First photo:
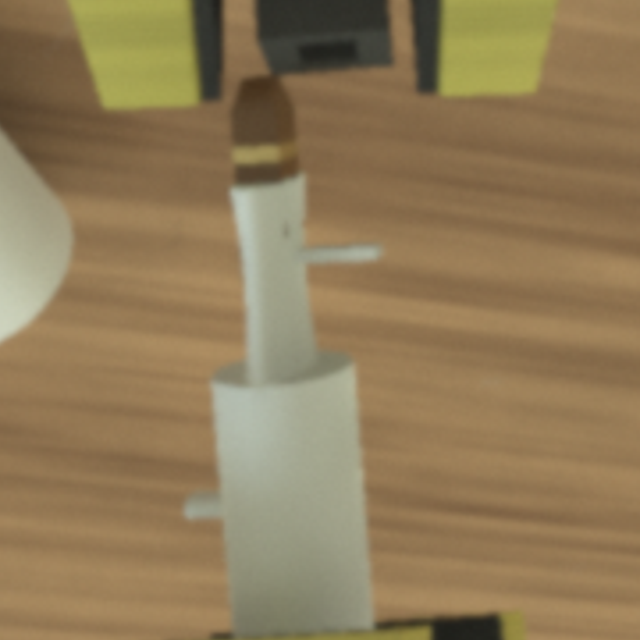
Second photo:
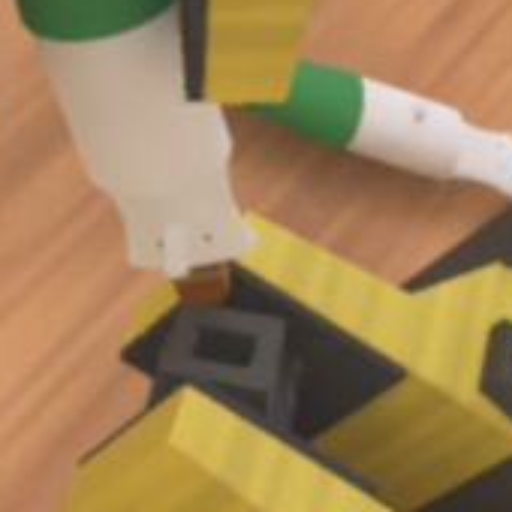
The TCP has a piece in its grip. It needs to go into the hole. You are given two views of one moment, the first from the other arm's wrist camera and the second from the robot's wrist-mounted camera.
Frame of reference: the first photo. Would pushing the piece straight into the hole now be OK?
Not yet. Tilt the piece's tail end 15° closer to the camera, pivoting on its tip. Roll it 11° clockwise, as seen from its tail end. Move the piece 4 mm right and 2 mm closer to the camera. Then push it straight in.

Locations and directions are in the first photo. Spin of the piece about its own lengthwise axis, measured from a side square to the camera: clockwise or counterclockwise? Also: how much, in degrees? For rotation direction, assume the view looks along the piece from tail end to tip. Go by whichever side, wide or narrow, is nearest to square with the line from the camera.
Counterclockwise, 15°
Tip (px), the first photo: (259, 76)
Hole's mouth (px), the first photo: (327, 53)
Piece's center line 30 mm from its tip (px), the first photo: (301, 604)
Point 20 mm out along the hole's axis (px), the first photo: (355, 421)
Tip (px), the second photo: (209, 297)
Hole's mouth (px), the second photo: (224, 344)
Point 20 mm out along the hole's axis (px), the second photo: (235, 181)
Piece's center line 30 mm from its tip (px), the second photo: (110, 22)
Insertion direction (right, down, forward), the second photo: [0.01, 0.66, 0.75]
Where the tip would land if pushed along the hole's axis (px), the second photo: (209, 300)
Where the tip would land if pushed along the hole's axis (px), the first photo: (259, 68)
